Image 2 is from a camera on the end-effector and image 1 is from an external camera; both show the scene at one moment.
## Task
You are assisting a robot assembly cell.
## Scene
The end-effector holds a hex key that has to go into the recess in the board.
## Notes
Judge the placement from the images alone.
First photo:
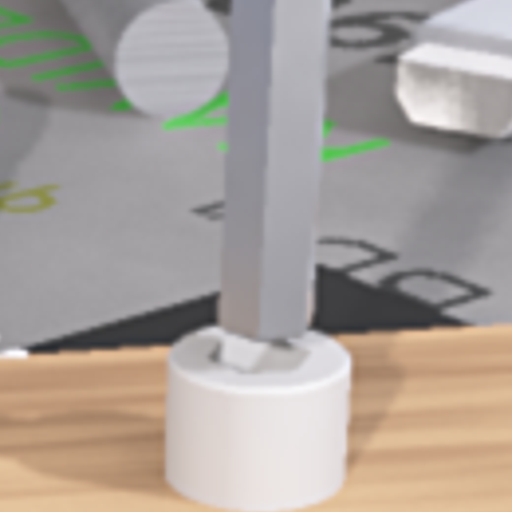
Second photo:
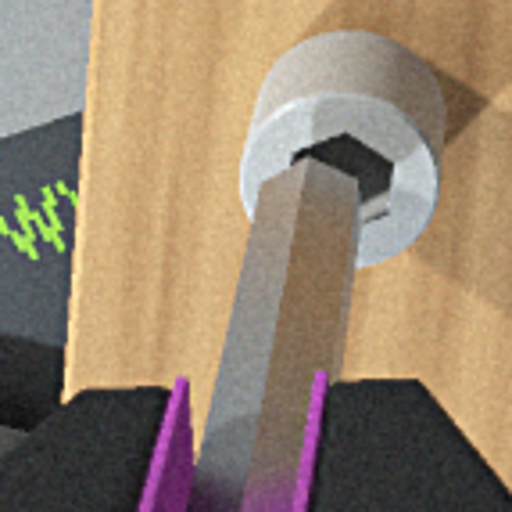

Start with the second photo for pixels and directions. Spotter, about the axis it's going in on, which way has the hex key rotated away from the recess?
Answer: Counterclockwise
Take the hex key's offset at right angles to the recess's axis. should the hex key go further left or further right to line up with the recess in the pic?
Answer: further right
